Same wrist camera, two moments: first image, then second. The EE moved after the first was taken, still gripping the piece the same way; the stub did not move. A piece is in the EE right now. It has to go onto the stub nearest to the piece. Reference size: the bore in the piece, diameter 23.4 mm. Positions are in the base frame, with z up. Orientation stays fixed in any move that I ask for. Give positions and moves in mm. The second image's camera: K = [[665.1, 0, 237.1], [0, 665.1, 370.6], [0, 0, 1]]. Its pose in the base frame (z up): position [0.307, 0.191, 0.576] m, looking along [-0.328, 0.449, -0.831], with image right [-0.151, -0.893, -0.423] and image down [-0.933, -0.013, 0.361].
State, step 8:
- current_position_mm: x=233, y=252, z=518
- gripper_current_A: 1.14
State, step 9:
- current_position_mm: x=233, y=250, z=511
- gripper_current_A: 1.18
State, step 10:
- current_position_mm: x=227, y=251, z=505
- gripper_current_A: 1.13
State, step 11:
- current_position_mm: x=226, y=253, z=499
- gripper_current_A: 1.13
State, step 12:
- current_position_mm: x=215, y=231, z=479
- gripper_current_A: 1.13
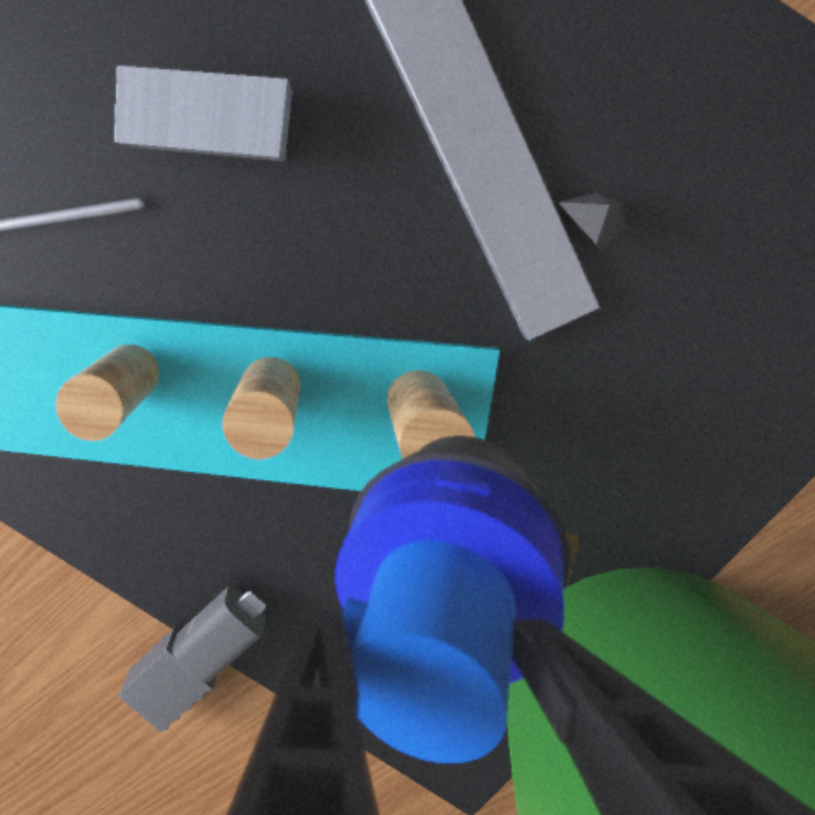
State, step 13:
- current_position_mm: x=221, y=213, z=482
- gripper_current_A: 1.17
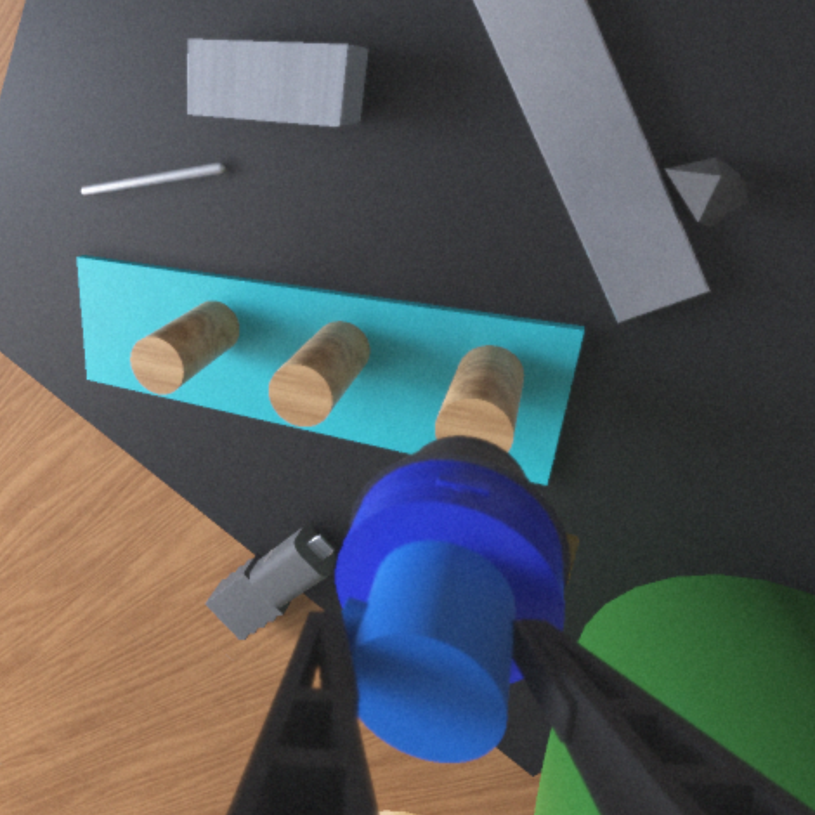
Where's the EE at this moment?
x=221, y=213, z=482
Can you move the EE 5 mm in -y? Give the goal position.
x=221, y=208, z=482
